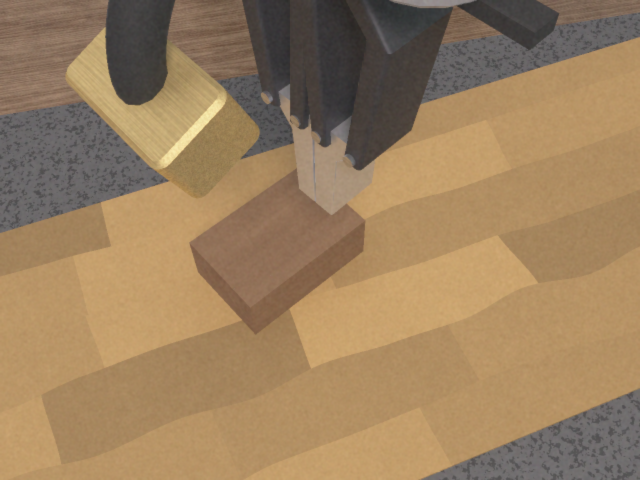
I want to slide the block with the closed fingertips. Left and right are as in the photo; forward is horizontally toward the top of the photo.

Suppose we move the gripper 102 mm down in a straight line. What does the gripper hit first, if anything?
Nothing
